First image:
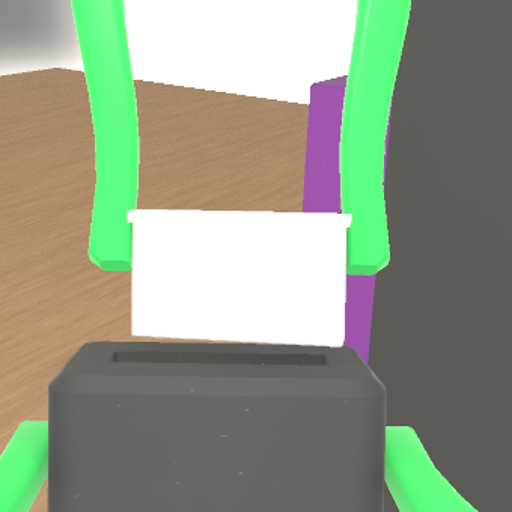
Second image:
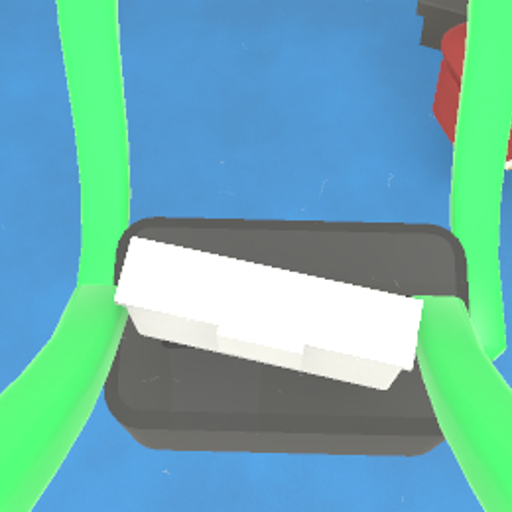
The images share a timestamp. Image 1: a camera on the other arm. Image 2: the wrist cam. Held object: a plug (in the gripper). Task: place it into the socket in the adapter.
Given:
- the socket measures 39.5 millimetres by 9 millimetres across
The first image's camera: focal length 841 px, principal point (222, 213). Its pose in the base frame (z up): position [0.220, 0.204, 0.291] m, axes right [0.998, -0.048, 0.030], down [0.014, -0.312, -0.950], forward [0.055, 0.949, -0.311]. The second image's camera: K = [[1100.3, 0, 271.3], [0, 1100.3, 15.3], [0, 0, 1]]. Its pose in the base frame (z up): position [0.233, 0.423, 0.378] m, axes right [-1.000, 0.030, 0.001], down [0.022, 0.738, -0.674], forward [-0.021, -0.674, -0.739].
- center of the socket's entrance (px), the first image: (219, 358)
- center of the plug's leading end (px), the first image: (237, 337)
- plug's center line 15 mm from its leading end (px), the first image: (239, 257)
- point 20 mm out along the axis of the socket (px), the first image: (221, 249)
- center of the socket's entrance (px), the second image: (288, 321)
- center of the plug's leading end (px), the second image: (267, 334)
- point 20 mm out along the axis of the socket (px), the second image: (292, 292)
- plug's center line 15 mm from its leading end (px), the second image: (268, 313)
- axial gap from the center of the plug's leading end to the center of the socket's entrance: 3 mm
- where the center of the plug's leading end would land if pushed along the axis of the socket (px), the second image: (267, 338)
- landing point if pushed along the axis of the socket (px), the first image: (237, 355)
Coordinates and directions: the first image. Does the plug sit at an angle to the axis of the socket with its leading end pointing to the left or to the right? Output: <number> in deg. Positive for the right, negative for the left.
0
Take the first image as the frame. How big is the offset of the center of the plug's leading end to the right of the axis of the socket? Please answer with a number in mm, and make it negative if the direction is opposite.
3
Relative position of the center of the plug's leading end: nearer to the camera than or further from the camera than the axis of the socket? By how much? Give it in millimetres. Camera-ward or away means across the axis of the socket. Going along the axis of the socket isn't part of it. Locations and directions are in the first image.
further, 3 mm
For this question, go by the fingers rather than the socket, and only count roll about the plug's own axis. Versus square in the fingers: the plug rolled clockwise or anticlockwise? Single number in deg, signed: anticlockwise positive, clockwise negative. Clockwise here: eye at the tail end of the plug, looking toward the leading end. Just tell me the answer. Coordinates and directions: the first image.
-11
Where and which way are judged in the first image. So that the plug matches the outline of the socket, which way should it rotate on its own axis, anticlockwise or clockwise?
anticlockwise
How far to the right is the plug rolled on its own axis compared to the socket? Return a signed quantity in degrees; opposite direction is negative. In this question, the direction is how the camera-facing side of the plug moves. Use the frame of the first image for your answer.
-11
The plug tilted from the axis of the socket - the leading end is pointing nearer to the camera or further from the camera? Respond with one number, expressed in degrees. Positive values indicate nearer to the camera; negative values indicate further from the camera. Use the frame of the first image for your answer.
0
